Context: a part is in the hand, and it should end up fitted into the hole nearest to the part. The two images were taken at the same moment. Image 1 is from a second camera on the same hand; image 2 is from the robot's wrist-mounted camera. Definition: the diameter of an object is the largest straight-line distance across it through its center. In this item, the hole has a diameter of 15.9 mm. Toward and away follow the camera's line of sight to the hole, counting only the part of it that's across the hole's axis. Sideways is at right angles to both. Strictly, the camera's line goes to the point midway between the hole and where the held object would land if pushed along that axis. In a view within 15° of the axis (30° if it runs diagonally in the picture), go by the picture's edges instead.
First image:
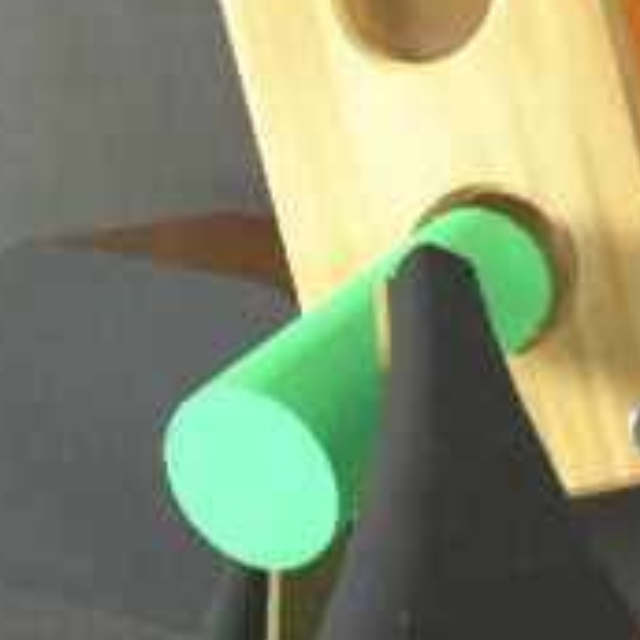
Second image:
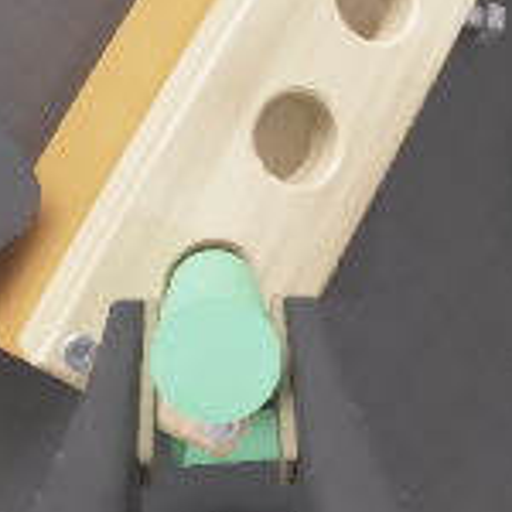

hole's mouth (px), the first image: (489, 271)
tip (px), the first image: (479, 279)
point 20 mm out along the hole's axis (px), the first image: (451, 293)
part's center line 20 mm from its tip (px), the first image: (389, 357)
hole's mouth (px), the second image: (213, 292)
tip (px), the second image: (214, 295)
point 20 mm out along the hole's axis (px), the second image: (261, 313)
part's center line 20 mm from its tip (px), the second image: (214, 320)
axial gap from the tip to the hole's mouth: 0.003 m
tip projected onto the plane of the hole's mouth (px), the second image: (208, 293)
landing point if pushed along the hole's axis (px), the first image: (484, 277)

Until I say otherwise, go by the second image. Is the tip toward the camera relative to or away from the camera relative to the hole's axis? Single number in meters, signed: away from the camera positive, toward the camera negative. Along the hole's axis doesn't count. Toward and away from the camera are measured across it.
-0.001

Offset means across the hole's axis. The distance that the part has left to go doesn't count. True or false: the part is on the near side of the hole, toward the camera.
True

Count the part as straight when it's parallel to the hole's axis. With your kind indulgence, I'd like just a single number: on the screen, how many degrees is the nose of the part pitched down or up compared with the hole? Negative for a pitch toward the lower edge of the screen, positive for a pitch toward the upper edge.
+9°

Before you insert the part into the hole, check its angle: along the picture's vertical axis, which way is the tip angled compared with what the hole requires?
Up

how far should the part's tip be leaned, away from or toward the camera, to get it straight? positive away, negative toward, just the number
-18°

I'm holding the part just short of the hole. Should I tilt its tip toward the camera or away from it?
Toward the camera.

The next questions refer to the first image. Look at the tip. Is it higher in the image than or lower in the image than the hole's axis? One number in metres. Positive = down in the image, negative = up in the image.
+0.001

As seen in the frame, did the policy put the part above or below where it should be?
Below
